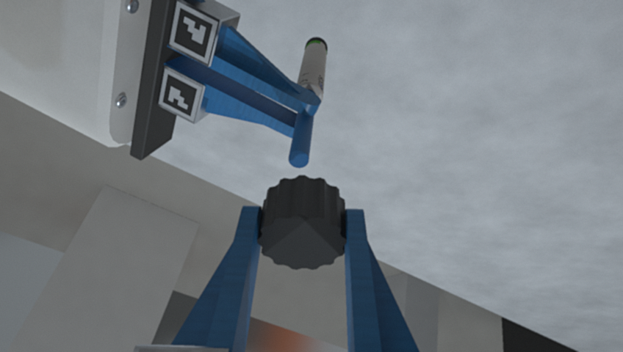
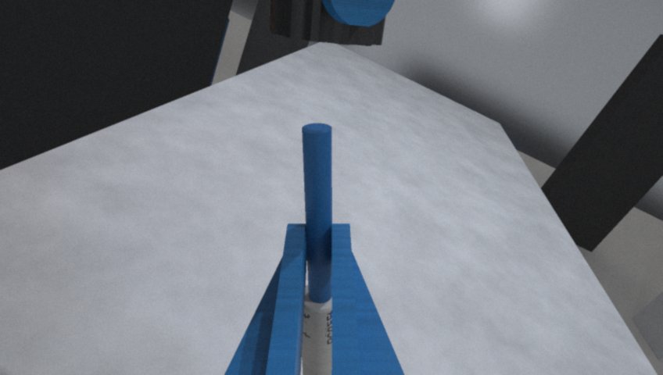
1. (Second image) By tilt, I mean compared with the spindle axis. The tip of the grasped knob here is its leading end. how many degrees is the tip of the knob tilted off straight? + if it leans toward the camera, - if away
+4°
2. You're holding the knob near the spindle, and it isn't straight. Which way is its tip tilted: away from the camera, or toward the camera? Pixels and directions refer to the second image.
toward
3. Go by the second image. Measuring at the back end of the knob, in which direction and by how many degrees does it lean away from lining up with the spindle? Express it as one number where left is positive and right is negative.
-6°
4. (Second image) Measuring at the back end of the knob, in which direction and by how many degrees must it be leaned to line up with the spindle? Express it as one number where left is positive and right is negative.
+6°
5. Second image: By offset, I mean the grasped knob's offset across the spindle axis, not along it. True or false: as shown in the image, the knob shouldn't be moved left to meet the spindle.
False
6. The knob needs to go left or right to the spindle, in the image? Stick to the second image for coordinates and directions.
Left
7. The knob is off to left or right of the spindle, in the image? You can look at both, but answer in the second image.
Right
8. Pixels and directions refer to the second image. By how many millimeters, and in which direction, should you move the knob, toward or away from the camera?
4.1 mm toward the camera
